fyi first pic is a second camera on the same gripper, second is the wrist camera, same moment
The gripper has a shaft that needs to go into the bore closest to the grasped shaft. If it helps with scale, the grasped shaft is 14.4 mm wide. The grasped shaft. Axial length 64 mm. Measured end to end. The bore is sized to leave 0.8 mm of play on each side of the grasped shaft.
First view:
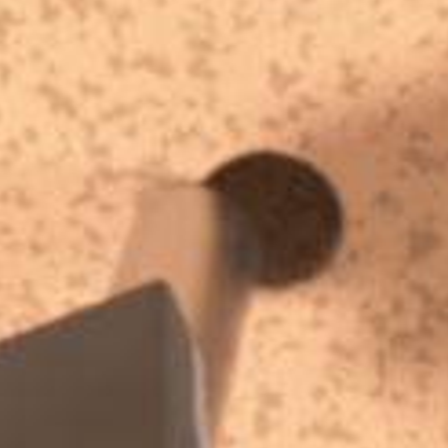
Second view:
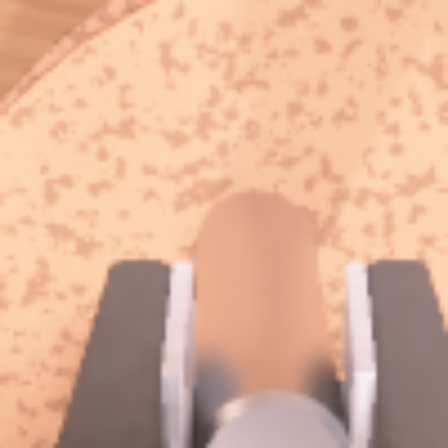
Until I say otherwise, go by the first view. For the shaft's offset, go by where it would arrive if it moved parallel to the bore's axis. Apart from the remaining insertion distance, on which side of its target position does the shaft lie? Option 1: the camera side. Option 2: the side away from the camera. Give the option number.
2

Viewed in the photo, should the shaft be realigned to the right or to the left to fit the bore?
Right
